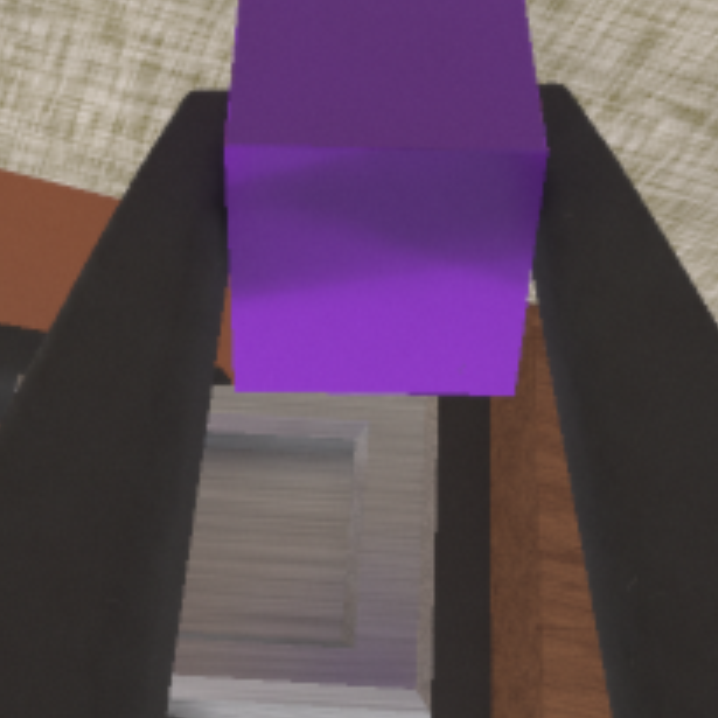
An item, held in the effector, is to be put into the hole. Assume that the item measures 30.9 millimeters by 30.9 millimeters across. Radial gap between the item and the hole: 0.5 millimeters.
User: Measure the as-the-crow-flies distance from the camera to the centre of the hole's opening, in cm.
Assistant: 22.7 cm
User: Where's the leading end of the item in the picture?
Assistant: (372, 289)
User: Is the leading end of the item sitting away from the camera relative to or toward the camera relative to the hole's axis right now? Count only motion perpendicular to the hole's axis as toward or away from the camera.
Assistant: toward
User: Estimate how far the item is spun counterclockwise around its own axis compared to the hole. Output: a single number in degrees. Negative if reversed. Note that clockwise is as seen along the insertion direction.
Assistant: 4
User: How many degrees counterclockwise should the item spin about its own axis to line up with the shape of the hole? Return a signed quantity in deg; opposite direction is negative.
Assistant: -4
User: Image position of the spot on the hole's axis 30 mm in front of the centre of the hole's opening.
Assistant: (224, 392)
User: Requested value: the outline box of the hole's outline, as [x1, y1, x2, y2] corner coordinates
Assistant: [103, 420, 355, 633]
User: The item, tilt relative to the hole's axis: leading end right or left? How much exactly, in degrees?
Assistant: left, 1°
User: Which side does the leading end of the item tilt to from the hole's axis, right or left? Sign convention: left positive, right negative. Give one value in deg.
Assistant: 1
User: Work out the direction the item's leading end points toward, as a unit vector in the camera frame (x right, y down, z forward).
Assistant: [-0.02, 0.77, 0.63]
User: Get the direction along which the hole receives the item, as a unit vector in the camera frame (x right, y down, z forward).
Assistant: [0.00, 0.75, 0.66]
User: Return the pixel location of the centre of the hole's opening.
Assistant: (236, 520)
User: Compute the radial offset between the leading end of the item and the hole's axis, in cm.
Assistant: 1.89 cm
